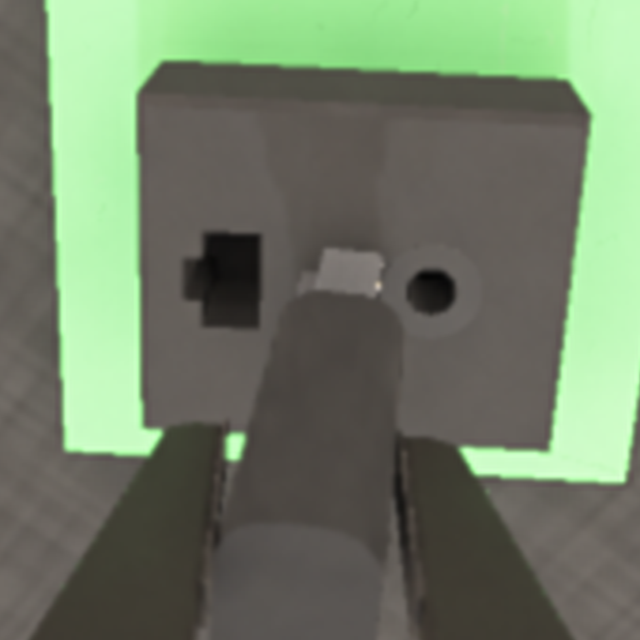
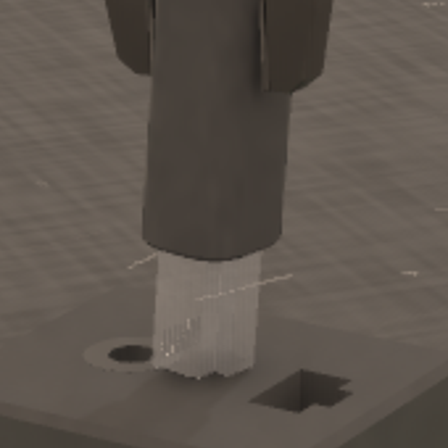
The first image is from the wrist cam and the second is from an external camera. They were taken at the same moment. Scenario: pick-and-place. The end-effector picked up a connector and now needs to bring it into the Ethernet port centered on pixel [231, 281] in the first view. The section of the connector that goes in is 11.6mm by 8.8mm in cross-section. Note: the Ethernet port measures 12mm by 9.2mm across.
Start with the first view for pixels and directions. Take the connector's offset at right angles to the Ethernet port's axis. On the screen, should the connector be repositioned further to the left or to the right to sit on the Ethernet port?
It should be repositioned further to the left.
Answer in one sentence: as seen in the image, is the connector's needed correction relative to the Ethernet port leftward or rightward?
Its needed correction is leftward.
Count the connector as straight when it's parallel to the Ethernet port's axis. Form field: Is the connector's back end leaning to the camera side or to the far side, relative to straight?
The back end leans 4° to the far side.
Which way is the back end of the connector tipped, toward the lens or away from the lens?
Away from the lens
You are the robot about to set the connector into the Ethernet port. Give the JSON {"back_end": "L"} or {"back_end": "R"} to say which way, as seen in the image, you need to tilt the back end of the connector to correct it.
{"back_end": "R"}
